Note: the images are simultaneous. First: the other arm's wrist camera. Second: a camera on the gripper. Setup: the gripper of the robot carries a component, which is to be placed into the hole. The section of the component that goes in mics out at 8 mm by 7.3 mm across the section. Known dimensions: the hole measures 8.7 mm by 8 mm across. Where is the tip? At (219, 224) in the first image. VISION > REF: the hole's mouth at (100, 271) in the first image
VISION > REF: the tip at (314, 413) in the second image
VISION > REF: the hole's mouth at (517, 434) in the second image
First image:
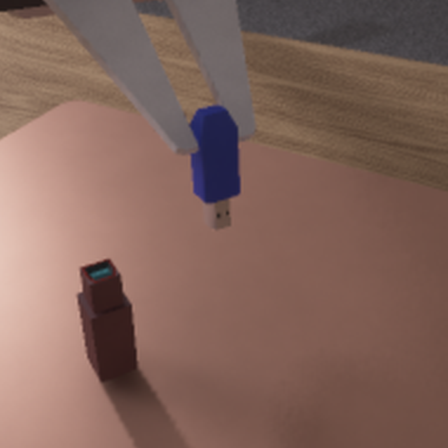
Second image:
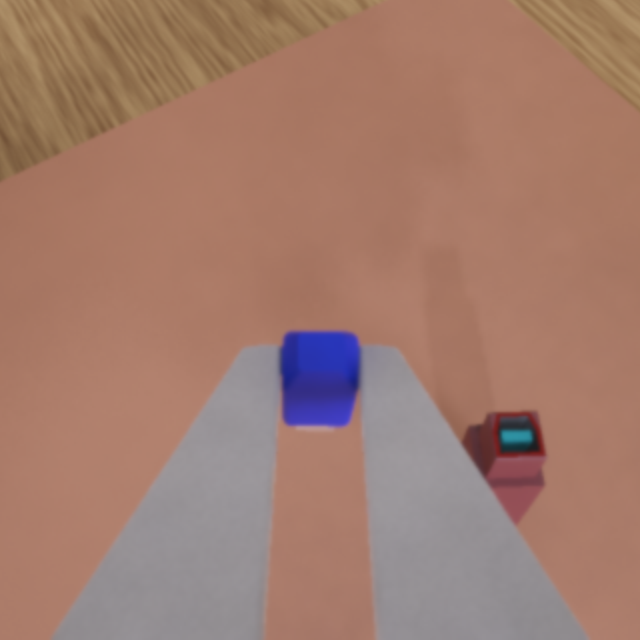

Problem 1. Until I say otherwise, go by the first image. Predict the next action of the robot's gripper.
Swing the component's tail end 3° right and 6° closer to the camera, pivoting on its tip. Twist it 2° counterclockwise, as seen from its tail end. Shift the component 42 mm left and 14 mm closer to the camera. Then push it straight in.
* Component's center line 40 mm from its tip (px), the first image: (211, 115)
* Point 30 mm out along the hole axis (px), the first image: (90, 197)
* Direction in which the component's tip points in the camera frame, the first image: [0.10, 0.85, 0.51]
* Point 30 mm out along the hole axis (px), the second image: (548, 378)
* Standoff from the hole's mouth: 7 mm
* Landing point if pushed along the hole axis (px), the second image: (314, 424)
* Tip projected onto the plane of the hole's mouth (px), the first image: (218, 239)
